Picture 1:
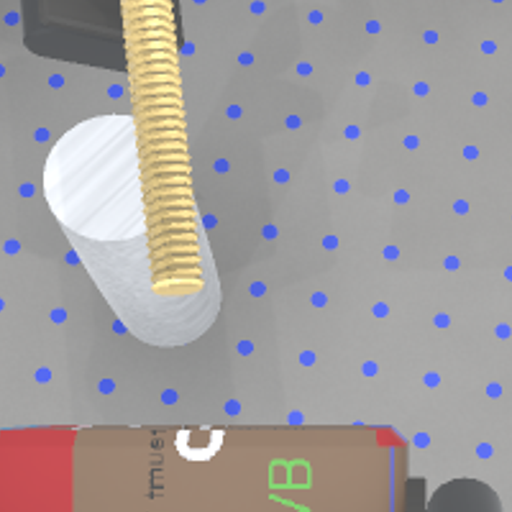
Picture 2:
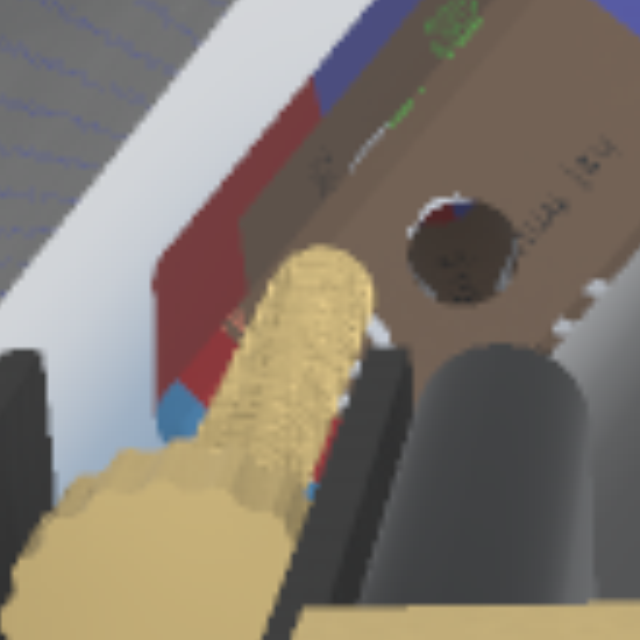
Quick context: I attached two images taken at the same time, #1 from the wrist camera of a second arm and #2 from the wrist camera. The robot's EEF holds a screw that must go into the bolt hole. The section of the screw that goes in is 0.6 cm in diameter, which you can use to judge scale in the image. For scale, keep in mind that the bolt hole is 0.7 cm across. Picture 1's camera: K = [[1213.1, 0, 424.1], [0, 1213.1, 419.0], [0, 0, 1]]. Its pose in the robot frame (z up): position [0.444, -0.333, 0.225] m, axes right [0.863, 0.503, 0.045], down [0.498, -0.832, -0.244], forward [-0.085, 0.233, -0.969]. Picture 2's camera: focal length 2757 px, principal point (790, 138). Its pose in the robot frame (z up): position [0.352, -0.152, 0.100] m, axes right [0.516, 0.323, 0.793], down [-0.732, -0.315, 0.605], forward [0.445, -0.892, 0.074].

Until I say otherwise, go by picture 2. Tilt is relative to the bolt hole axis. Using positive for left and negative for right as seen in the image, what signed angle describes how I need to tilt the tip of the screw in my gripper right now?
11°
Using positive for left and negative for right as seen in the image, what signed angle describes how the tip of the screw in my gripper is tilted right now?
-11°
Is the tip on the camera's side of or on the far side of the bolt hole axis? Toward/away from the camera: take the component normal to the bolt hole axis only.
Camera's side
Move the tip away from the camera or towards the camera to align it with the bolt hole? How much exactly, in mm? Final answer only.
Away, 5 mm
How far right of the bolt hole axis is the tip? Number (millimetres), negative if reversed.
-9
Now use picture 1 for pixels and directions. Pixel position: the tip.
(178, 289)
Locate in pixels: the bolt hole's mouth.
(199, 427)
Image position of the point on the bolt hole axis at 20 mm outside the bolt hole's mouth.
(198, 234)
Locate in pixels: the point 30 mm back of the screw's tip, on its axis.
(149, 35)
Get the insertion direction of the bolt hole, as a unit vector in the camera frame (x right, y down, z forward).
[0.00, 1.00, 0.03]
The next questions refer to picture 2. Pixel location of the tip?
(323, 294)
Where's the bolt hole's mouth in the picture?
(464, 253)
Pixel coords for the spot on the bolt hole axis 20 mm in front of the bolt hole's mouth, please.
(504, 361)
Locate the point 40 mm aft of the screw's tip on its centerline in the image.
(192, 599)
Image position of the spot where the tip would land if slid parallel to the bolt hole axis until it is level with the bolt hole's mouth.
(307, 216)
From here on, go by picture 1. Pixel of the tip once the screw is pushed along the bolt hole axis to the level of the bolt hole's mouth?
(178, 424)
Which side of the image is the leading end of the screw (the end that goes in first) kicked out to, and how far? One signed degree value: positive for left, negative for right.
-6°
